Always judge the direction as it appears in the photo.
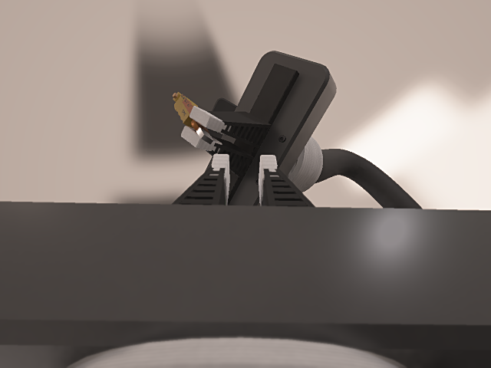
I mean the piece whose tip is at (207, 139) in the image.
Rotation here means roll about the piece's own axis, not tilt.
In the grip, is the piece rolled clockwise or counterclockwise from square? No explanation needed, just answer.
clockwise
